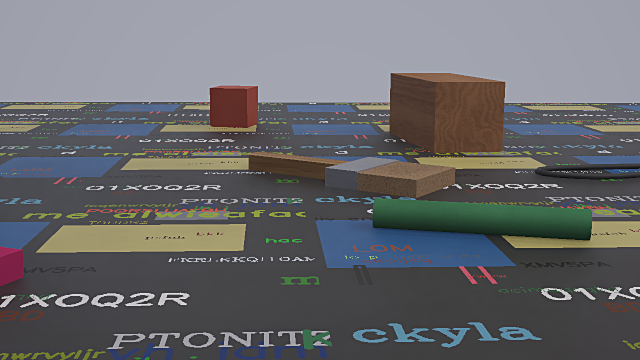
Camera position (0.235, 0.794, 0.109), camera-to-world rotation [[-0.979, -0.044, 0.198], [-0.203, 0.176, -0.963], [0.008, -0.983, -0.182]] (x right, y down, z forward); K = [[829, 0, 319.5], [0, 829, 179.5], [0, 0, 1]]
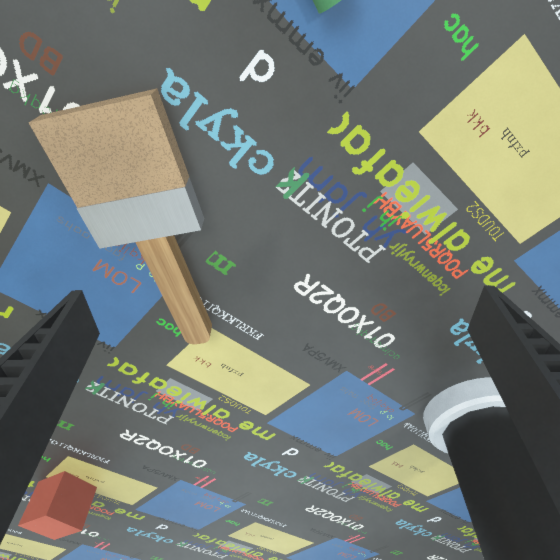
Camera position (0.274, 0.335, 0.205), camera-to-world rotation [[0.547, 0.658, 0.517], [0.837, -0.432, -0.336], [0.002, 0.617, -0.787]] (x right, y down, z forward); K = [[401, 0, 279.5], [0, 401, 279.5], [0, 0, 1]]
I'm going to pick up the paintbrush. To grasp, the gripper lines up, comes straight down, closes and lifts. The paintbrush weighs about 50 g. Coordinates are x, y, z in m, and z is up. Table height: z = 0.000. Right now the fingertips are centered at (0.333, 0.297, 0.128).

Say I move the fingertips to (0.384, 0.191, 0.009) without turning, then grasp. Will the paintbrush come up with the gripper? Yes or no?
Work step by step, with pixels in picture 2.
Open fingertips: (111, 302) and (263, 300)
Their height above the table: 0.009 m
Way in: clear.
The fingers overlap it by 0.003 m from their tips.
Width at the pads: 0.021 m
Once gripped, the pads press on it head-on.
Weight: about 50 g
Center of mass: (145, 219), 0.061 m horizontally from the middle of where it's gripped
The pads can hold that.
Answer: Yes

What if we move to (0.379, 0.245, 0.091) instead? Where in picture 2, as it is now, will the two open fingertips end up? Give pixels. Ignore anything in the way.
(125, 368) and (353, 366)

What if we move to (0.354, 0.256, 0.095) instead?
(94, 331) and (351, 328)

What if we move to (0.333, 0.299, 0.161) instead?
(35, 424) and (550, 420)

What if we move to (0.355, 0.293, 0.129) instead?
(142, 369) and (486, 366)
